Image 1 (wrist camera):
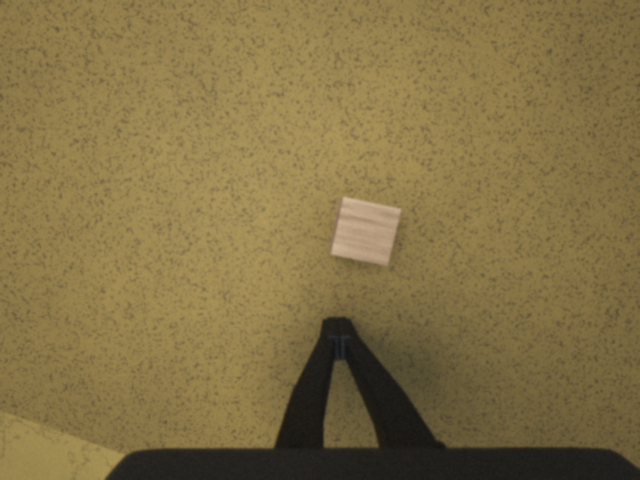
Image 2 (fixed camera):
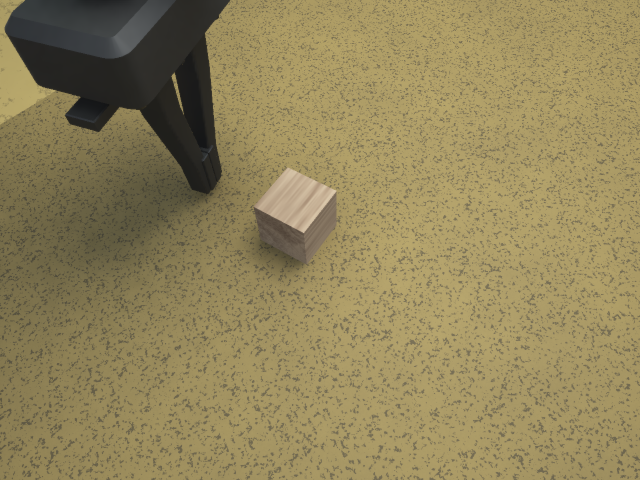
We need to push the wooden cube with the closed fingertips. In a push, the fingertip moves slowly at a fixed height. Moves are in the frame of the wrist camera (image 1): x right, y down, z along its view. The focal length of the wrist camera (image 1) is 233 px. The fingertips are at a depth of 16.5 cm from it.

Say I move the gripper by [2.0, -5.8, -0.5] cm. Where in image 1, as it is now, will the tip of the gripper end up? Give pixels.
[365, 245]

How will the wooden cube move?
It slides, and turns counterclockwise by about 20° (seen from above).
